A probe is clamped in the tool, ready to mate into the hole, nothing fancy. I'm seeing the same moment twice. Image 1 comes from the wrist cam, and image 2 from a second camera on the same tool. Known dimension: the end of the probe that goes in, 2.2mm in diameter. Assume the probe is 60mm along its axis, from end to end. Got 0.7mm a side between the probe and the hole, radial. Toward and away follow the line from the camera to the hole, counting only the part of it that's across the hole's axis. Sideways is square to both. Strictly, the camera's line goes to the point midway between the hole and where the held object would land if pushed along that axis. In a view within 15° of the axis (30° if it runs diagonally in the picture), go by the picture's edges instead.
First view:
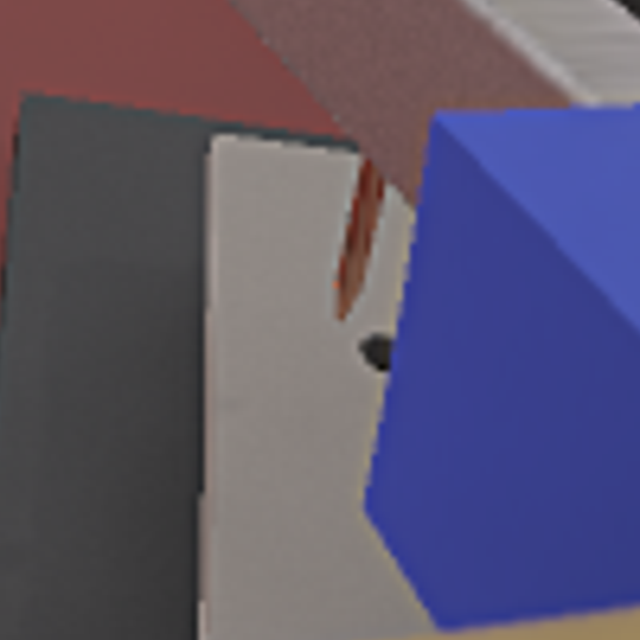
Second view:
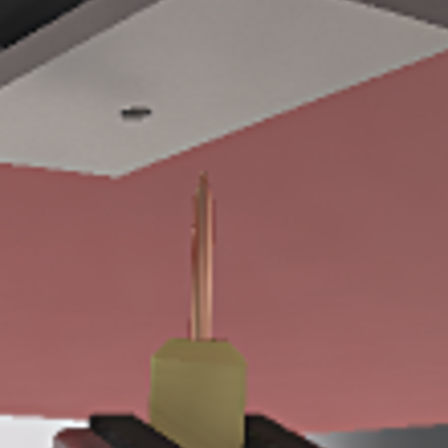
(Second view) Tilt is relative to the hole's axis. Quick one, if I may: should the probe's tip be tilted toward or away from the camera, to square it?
Away
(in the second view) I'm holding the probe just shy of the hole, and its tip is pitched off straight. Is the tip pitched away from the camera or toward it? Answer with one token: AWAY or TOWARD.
TOWARD
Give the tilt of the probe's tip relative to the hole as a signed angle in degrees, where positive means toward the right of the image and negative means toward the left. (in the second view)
+5.4°
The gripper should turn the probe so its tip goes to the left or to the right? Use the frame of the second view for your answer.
So the tip goes to the left.
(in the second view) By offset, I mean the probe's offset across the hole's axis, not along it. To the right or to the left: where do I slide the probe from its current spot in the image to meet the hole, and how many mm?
To the left, 6.5 mm
